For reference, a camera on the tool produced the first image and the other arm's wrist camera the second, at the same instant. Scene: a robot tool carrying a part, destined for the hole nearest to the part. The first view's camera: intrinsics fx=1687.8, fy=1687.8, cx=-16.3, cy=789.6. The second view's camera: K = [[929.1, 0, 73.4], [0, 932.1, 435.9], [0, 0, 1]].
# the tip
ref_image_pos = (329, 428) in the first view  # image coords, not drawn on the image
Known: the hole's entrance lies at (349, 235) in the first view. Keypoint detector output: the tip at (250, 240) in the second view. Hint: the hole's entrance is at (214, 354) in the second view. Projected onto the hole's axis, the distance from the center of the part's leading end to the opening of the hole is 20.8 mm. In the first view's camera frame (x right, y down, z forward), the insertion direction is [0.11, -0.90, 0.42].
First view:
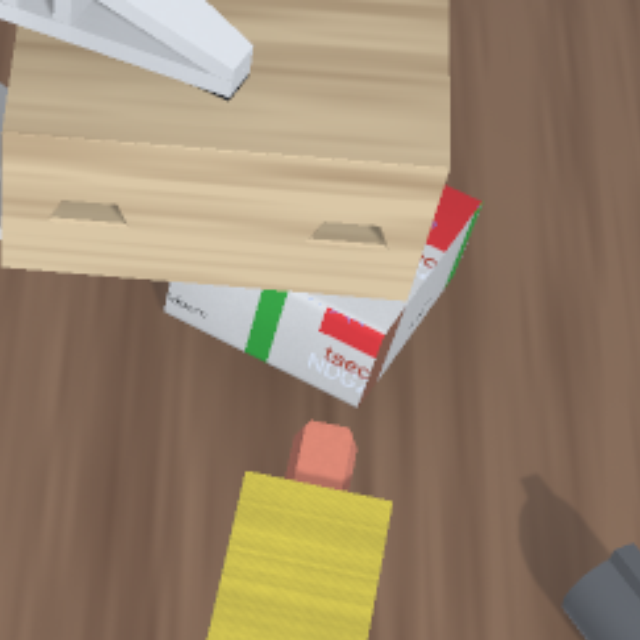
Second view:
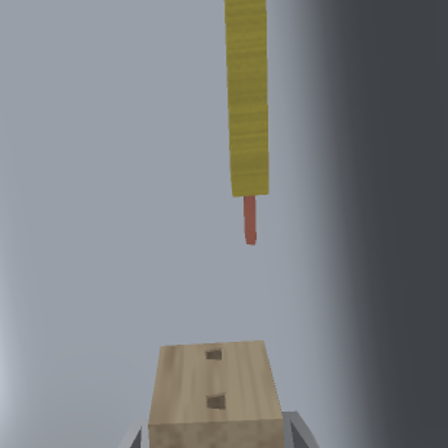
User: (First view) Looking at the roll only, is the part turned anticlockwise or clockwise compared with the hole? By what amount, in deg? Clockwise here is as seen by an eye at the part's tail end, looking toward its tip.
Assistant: Clockwise, 1°
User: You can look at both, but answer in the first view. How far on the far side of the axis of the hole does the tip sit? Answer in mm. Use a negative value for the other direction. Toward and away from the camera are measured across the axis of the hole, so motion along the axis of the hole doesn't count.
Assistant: +7.1
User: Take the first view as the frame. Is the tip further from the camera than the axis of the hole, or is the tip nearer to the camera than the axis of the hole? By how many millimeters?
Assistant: Further, 7.1 mm
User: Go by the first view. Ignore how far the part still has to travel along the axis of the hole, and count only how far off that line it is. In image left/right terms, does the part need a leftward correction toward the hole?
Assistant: No
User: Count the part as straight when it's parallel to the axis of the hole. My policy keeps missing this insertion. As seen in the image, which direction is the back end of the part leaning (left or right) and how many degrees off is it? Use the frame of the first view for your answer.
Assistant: Left, 8 degrees
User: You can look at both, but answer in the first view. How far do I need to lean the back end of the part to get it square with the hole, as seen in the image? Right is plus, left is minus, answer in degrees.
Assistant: 8°
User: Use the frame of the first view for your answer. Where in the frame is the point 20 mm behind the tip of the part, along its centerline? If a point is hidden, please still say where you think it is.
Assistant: (297, 580)
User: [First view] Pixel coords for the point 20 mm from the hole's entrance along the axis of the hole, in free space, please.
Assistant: (345, 380)
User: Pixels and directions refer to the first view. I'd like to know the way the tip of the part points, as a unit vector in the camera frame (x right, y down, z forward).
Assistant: [0.25, -0.88, 0.41]
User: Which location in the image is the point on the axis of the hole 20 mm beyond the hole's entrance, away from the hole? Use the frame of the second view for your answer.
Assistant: (210, 247)
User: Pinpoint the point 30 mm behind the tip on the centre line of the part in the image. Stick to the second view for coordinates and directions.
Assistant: (245, 63)
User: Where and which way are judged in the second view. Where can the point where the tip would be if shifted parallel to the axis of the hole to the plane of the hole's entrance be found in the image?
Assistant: (253, 352)
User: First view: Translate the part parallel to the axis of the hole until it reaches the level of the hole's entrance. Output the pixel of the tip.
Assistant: (333, 280)
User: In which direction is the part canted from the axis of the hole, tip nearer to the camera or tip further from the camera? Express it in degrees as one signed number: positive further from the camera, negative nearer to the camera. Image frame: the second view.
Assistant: +8
